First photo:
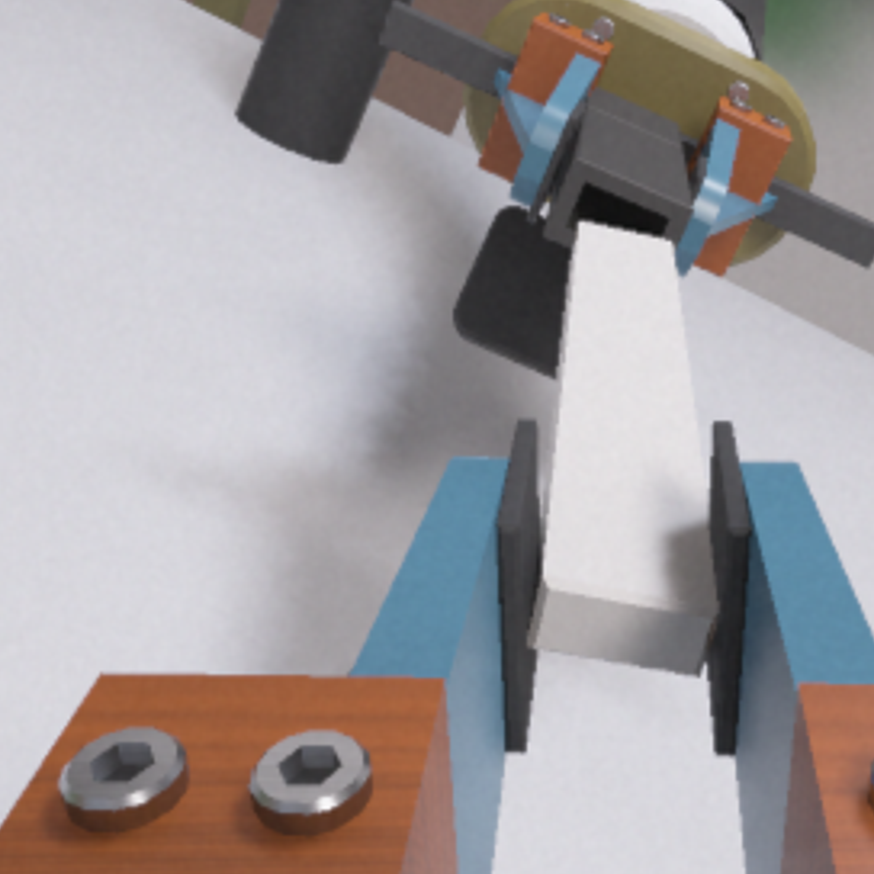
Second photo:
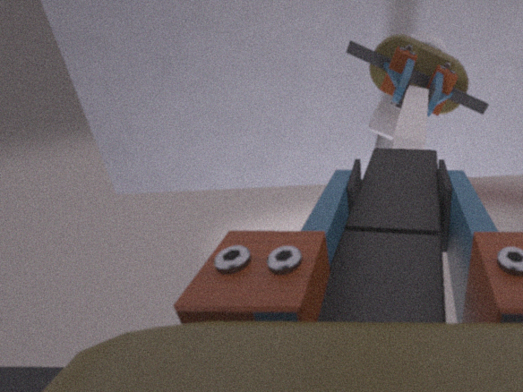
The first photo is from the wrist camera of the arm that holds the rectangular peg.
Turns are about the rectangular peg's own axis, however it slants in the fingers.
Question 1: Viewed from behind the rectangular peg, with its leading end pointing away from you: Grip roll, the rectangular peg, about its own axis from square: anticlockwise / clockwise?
Clockwise

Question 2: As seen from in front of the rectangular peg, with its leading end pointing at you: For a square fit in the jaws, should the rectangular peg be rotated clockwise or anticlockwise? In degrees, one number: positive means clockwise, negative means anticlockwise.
12
